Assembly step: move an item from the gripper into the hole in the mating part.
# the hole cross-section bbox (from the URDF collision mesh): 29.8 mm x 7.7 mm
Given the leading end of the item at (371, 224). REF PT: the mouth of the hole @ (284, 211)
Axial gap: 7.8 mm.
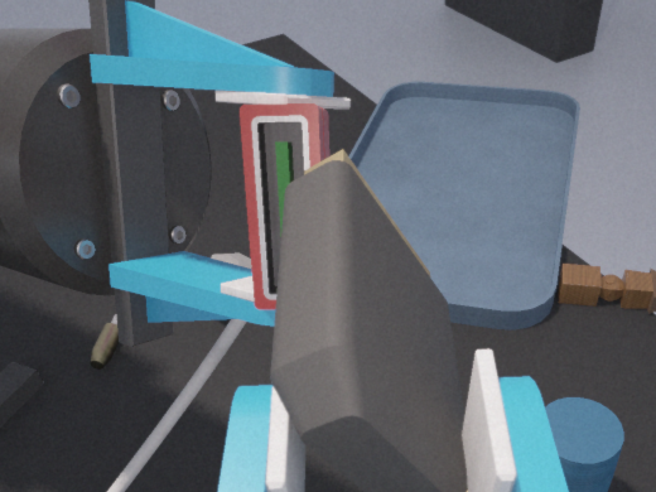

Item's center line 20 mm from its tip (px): (376, 310)
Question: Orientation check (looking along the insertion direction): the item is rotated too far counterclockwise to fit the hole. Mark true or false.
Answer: True
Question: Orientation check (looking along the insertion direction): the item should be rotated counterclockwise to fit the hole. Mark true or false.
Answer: False
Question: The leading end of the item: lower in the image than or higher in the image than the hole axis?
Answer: Lower
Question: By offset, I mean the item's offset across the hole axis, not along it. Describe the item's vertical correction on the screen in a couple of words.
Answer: Move it up
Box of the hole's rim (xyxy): [257, 121, 310, 294]
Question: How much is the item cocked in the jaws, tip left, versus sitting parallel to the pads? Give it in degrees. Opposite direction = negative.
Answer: 0
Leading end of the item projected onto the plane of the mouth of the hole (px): (372, 219)
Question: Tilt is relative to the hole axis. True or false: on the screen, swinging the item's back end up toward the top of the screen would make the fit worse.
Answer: False
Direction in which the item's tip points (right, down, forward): [-0.03, -0.78, 0.63]
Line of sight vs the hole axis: 10°
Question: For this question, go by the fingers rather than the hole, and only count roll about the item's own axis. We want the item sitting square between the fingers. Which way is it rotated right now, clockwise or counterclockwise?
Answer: Right now it's rotated counterclockwise, by 30°.
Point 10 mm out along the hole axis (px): (276, 217)
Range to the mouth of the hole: 12.4 cm
